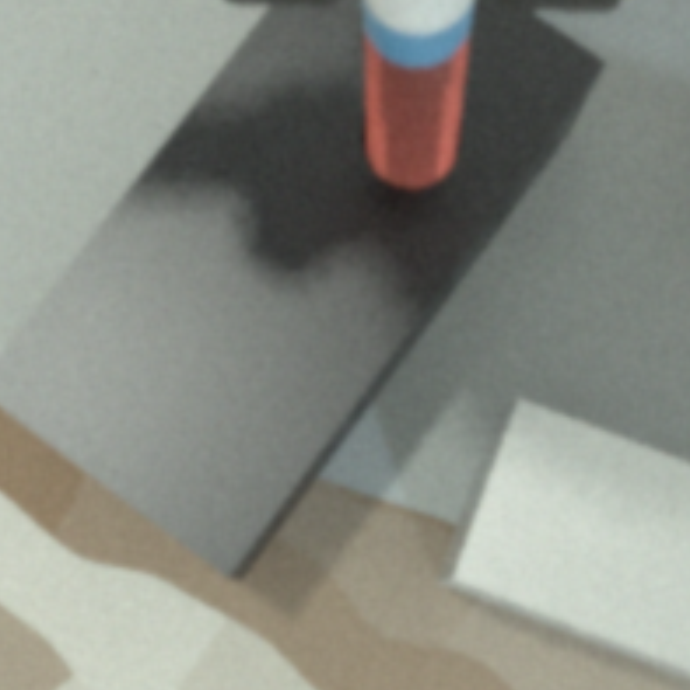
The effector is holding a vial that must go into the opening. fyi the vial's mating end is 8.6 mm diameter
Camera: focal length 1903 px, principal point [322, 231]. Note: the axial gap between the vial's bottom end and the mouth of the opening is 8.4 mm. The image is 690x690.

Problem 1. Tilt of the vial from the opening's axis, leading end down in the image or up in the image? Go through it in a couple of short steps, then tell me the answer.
Leading end at [411, 148]
30 mm back along its center line: [416, 33]
If it were straight, that would be at [427, 63]
The difference has a component of 31.2 px up in the image
At about 11.7 px/mm, that's 31.2 / 11.7 = 2.7 mm
Its back end leans asin(2.7 / 30) = 5° that way, so its leading end points down in the image
Answer: Down

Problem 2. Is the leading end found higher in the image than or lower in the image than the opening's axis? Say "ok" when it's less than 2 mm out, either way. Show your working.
Leading end at [411, 148], opening at [410, 135]
Gap along the axis ≈ 8.4 mm
Pushed straight in, it lands at [408, 167]
Its miss has a component of 31.9 px down in the image
Scale that way ≈ 9.53 px/mm
Offset = 31.9 / 9.53 = 3.3 mm
Answer: Lower

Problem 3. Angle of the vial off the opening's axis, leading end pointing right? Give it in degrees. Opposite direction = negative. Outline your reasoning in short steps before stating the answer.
Leading end at [411, 148]
30 mm back along its center line: [416, 33]
If it were straight, that would be at [427, 63]
The difference has a component of 10.6 px left
At about 12.14 px/mm, that's 10.6 / 12.14 = 0.9 mm
Its back end leans asin(0.9 / 30) = 2° that way, so its leading end points right
Answer: 2

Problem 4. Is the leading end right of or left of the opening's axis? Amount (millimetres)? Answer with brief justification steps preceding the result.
Leading end at [411, 148], opening at [410, 135]
Gap along the axis ≈ 8.4 mm
Pushed straight in, it lands at [408, 167]
Its miss has a component of 3.0 px left
Scale that way ≈ 9.78 px/mm
Offset = 3.0 / 9.78 = 0.3 mm
Answer: Left, 0.3 mm
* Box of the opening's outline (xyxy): [360, 87, 461, 184]
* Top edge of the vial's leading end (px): [411, 111]
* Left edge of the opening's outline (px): [360, 135]
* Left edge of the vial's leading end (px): [372, 148]
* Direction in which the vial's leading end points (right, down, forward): [0.03, 0.28, 0.96]
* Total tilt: 5°
